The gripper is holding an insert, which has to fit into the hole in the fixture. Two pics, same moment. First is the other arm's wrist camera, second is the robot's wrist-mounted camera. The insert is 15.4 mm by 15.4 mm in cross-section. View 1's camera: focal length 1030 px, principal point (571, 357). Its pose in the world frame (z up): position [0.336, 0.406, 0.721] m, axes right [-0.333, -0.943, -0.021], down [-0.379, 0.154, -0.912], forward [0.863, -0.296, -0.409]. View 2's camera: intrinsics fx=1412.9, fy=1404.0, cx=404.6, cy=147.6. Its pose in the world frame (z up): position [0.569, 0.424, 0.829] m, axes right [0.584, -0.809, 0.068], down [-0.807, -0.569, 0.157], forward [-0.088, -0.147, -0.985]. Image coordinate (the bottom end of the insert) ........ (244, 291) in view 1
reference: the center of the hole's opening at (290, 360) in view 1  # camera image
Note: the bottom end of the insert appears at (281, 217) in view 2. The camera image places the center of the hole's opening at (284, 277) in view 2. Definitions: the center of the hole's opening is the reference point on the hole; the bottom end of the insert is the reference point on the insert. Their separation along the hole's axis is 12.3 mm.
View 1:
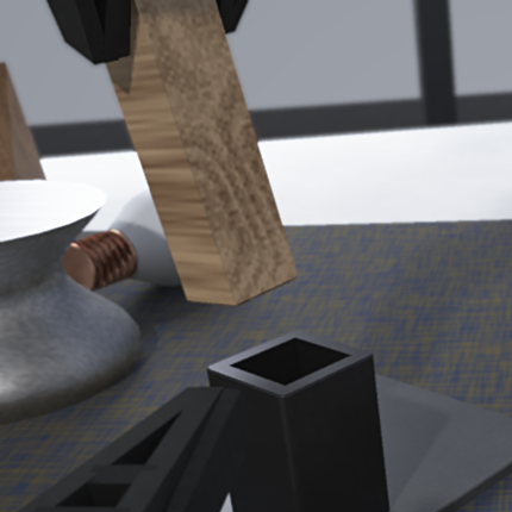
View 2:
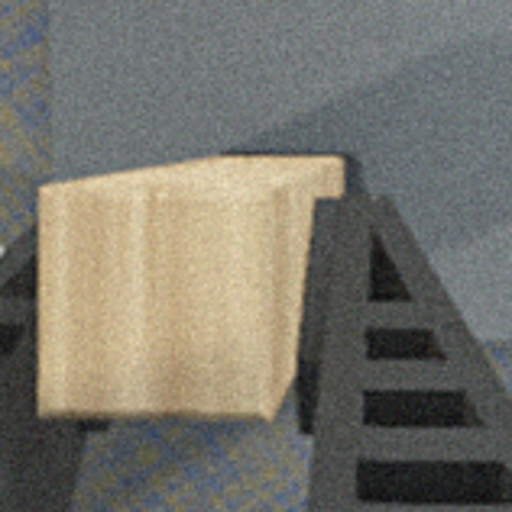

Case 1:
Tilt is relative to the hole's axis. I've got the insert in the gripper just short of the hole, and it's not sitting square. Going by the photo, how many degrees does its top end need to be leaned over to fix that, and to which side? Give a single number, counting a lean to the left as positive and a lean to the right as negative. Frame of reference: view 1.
-8.3°

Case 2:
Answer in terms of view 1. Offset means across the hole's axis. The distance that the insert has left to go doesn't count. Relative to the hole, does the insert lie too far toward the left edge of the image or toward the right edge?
It lies too far toward the left edge.

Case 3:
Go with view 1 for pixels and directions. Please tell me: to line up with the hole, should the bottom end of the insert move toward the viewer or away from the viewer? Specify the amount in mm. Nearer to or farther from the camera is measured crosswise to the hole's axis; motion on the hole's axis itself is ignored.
Toward, 8.8 mm

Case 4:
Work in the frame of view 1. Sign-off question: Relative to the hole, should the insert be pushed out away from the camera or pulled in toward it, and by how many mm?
In toward the camera, 8.8 mm

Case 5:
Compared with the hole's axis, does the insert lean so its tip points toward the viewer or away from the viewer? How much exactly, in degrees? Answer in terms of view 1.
Toward, 3.9°

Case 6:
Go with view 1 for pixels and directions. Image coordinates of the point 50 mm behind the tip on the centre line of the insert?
(159, 29)

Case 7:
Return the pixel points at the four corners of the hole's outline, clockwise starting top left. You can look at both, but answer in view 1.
(228, 365), (295, 337), (351, 355), (285, 385)

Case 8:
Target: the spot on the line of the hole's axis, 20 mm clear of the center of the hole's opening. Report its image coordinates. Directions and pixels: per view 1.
(276, 263)

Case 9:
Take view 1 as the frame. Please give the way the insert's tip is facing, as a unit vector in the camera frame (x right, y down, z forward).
[0.18, 0.91, 0.39]

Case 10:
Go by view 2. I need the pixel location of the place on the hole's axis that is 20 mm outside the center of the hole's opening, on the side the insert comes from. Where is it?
(281, 317)

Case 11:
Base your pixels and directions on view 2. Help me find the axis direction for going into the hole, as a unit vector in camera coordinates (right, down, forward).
[-0.07, -0.16, 0.99]

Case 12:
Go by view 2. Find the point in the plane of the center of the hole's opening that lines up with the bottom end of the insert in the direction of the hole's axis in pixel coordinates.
(283, 199)

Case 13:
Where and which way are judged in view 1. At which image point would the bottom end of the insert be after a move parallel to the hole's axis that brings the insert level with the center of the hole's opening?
(253, 348)

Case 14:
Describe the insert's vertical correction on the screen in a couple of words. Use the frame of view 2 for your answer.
Move it down
